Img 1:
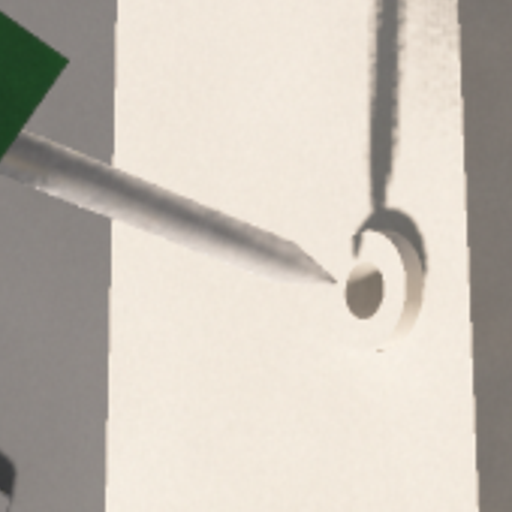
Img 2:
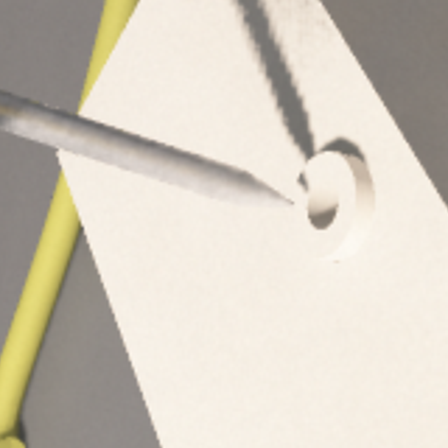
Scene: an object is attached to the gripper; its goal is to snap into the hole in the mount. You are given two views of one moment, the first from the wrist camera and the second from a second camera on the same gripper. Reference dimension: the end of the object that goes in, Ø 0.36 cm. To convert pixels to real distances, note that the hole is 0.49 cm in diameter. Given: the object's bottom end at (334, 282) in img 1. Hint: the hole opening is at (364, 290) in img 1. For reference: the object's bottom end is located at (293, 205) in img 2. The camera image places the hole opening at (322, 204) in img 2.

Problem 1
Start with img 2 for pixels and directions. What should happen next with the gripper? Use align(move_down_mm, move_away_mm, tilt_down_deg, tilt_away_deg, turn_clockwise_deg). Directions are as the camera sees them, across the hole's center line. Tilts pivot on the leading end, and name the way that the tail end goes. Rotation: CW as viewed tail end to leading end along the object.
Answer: align(-0.5, -1.6, 9, -19, 0)

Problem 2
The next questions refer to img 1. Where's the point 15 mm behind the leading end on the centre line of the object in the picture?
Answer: (189, 223)

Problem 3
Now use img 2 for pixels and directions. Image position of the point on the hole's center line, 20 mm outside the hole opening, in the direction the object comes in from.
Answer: (139, 173)

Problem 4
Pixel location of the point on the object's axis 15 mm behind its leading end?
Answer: (145, 156)

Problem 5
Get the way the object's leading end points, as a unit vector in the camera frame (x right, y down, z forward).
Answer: [0.95, 0.31, 0.01]

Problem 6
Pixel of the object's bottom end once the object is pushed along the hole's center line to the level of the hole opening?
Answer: (312, 208)

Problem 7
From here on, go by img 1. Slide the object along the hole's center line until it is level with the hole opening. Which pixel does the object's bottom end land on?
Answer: (353, 281)

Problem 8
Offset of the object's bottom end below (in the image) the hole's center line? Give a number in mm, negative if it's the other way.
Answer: -1
